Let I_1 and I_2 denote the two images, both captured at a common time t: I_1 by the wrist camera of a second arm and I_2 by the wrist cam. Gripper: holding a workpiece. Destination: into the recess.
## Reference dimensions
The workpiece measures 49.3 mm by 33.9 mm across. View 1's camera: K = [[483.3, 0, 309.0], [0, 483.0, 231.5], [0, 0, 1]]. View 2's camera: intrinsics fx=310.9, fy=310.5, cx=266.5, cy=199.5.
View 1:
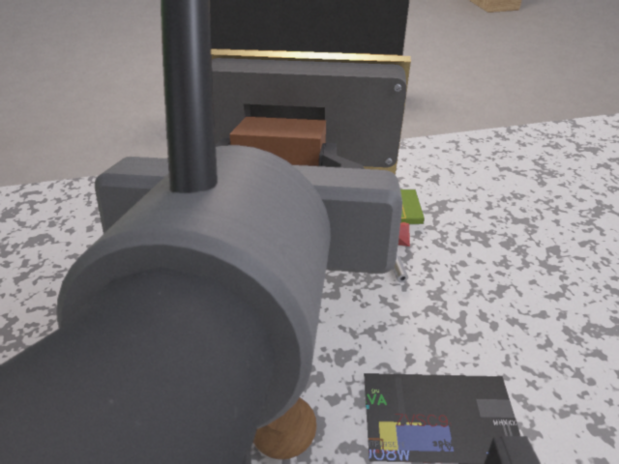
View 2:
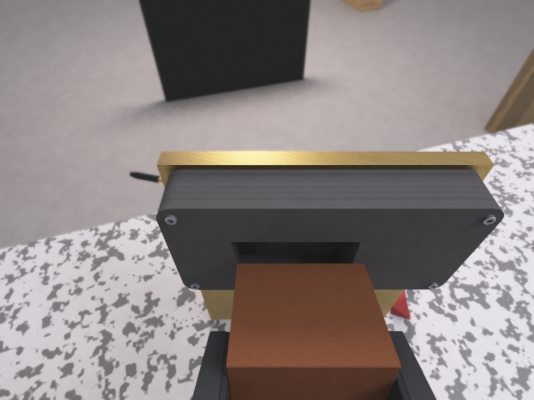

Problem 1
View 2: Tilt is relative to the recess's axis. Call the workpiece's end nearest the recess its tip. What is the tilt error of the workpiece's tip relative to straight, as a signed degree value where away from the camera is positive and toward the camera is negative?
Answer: +14°

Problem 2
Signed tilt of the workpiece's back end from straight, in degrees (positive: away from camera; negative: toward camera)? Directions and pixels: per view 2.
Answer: -14°

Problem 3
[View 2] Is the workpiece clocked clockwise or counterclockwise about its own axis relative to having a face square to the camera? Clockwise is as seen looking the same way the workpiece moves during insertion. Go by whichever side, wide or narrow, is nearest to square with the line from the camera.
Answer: Clockwise

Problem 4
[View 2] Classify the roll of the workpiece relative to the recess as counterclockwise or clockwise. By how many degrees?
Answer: 0°

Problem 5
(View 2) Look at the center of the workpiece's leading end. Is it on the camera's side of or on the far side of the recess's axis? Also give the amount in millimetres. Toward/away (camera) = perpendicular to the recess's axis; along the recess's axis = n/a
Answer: Far side, 4.3 mm

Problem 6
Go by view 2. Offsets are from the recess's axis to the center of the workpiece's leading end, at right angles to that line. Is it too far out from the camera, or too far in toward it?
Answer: Too far out from the camera, 4.3 mm.

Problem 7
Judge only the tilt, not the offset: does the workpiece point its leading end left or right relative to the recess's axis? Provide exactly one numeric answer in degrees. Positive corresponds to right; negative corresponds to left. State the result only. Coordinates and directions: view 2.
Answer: -1

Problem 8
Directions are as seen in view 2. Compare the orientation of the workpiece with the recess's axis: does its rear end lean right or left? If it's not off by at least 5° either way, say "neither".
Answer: neither
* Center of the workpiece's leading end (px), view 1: (285,145)
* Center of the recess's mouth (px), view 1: (285,131)
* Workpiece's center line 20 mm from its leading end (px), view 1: (280,155)
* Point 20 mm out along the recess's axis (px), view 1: (280,147)
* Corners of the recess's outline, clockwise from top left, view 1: (243,103), (325,107), (324,157), (248,153)
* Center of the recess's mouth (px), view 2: (293,265)
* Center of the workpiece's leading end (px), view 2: (298,292)
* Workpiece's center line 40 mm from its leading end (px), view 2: (309,394)
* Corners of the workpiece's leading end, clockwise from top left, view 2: (237,263), (364,263), (351,317), (241,317)
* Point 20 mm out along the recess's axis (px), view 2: (295,310)
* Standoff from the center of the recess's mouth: 10.4 mm
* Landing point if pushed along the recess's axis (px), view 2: (296,270)
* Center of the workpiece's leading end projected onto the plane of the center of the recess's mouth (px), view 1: (288,137)
